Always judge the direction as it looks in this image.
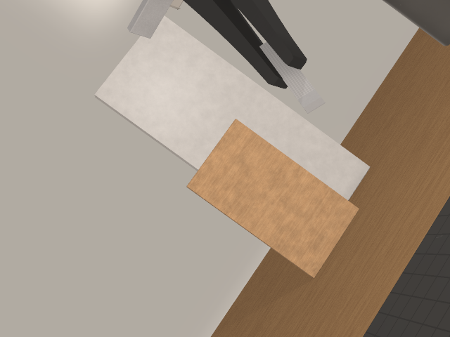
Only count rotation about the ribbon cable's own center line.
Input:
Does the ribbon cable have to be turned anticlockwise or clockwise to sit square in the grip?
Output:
anticlockwise
